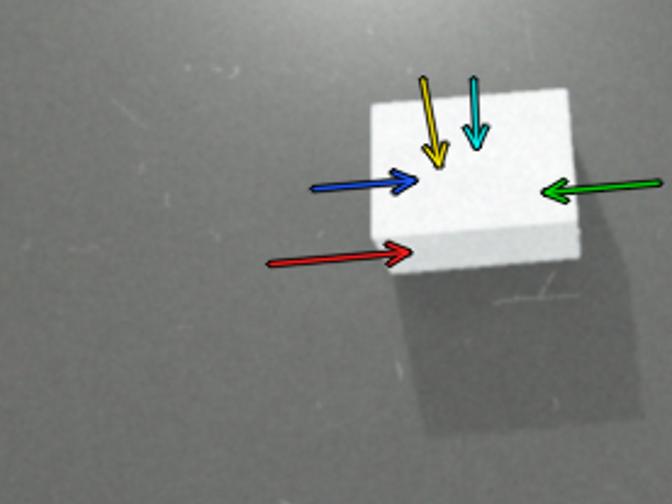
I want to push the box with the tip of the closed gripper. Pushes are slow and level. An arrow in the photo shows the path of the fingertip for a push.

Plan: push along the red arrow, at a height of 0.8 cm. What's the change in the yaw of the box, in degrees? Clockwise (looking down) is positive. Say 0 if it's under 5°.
-15
